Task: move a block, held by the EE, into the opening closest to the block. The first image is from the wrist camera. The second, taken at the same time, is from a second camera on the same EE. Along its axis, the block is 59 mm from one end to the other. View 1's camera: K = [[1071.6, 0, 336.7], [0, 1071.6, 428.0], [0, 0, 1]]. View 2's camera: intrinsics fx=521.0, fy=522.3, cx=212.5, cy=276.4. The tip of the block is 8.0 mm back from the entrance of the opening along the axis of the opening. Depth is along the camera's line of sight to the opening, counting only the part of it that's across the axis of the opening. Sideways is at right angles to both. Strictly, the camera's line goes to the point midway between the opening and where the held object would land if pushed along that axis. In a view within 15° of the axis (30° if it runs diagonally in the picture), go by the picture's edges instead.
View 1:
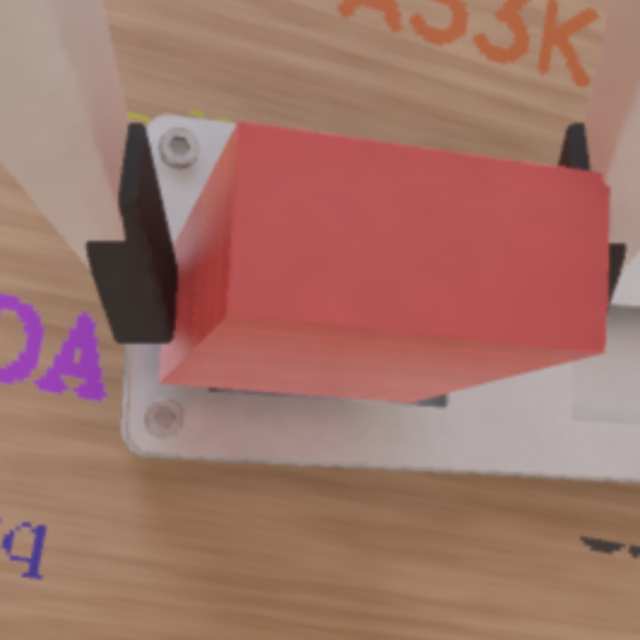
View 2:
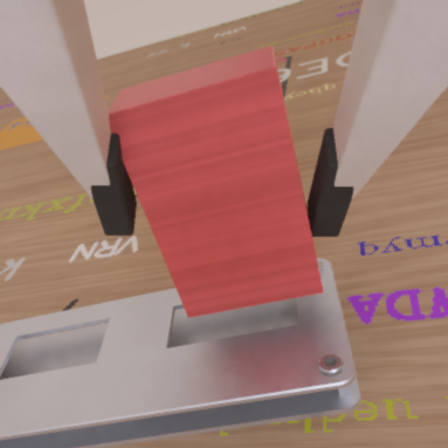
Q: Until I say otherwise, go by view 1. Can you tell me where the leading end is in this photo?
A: x=290, y=333
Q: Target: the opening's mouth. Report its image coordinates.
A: x=334, y=339
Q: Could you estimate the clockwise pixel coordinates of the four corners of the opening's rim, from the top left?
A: x=214, y=266, x=452, y=290, x=448, y=408, x=208, y=391
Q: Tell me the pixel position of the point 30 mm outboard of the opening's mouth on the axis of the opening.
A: x=394, y=307
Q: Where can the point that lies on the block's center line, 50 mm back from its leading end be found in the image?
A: x=398, y=262
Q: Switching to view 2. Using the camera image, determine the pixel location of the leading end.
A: x=254, y=286
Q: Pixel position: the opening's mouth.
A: x=231, y=314
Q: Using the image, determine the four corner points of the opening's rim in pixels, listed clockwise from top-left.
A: x=173, y=306, x=294, y=282, x=299, y=324, x=166, y=348
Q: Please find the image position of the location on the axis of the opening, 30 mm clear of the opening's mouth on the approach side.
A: x=201, y=230
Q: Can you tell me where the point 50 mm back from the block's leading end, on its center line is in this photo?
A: x=203, y=119
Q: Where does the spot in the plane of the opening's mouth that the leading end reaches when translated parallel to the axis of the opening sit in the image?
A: x=260, y=307
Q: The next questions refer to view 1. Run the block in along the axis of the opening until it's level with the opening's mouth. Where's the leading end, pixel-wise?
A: x=279, y=340
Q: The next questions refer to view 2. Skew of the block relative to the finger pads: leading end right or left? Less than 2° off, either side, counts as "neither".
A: right
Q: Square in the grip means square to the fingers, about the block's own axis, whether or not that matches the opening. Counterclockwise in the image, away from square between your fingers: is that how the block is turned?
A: No
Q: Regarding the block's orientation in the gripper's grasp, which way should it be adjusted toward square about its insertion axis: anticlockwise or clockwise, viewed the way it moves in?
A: Anticlockwise
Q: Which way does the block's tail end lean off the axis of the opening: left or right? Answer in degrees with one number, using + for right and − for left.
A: 0
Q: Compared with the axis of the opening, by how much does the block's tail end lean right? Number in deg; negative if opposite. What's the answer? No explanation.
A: 0
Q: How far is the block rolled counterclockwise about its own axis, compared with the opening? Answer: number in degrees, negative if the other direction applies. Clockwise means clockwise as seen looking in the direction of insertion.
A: 0
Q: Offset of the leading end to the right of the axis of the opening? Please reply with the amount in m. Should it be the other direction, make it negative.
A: 0.0088
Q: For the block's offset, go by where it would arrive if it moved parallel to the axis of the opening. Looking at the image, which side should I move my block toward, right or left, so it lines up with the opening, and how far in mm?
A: Left, 8.8 mm
